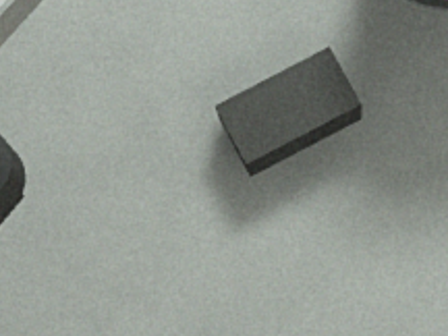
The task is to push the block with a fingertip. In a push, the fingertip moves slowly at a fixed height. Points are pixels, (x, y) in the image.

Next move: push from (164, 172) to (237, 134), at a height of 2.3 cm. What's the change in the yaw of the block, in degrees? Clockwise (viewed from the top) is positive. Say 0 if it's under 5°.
0
